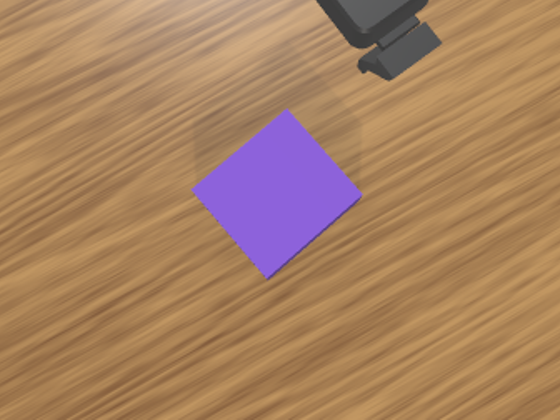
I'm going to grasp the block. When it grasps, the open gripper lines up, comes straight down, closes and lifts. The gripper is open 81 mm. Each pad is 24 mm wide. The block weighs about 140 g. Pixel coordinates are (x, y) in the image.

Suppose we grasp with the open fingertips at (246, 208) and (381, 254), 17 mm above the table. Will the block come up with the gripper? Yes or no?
No
